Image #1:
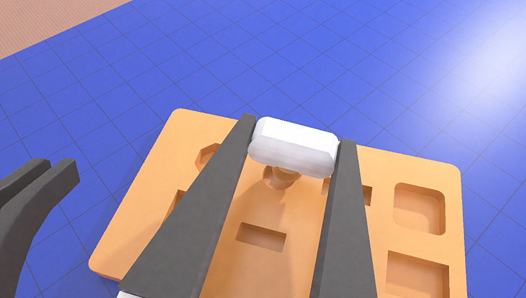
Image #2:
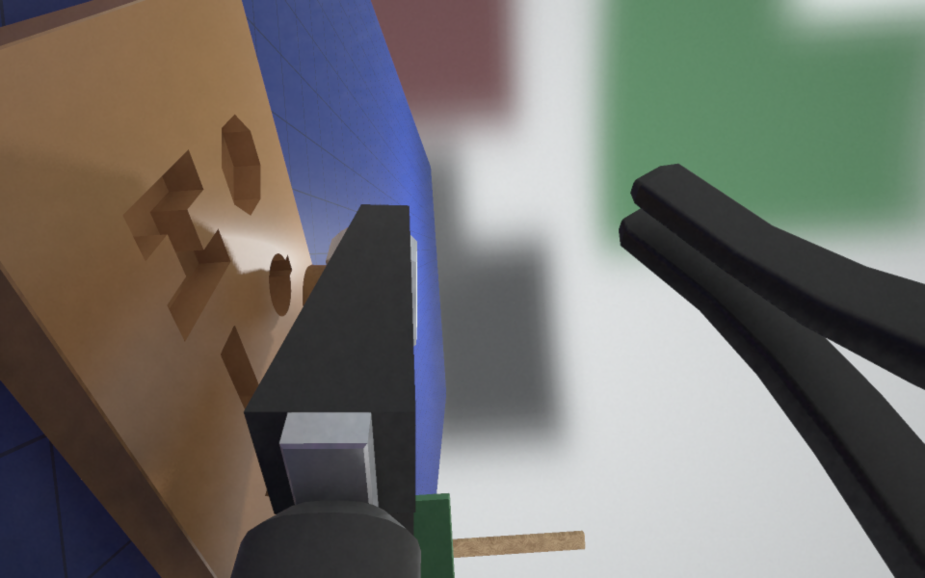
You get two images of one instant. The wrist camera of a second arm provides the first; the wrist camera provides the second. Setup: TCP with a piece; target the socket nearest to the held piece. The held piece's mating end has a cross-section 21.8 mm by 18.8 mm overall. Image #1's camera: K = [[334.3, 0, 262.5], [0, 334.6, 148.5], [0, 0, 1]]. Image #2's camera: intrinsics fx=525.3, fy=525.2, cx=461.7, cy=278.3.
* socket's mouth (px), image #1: [279, 175]
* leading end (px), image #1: [287, 168]
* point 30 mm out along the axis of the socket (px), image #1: [279, 147]
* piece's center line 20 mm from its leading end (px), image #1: [292, 150]
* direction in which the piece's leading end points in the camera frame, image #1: [-0.08, 0.54, 0.84]
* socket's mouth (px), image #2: [280, 284]
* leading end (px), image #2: [308, 292]
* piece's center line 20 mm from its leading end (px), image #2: [369, 293]
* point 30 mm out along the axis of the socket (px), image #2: [373, 278]
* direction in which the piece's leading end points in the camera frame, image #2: [-1.00, -0.02, -0.07]
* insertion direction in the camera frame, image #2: [-1.00, 0.07, 0.00]
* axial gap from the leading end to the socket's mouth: 0.8 cm
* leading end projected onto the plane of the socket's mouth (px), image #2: [285, 294]
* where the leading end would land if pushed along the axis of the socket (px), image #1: [286, 175]
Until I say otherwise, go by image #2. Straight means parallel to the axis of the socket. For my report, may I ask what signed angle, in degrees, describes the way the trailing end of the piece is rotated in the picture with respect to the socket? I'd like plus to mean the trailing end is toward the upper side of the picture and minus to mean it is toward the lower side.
-5°
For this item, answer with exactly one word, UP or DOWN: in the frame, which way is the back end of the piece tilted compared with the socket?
DOWN
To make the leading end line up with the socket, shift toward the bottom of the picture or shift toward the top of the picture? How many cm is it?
0.3 cm up
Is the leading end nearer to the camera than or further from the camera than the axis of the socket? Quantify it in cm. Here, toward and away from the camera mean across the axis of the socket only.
0.4 cm further
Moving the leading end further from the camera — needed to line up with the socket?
no
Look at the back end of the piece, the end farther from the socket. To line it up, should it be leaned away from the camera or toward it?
Toward it
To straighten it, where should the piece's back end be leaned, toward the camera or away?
It should be leaned toward the camera.
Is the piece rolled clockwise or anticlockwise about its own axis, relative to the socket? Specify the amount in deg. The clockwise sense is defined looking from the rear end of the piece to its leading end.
1° anticlockwise
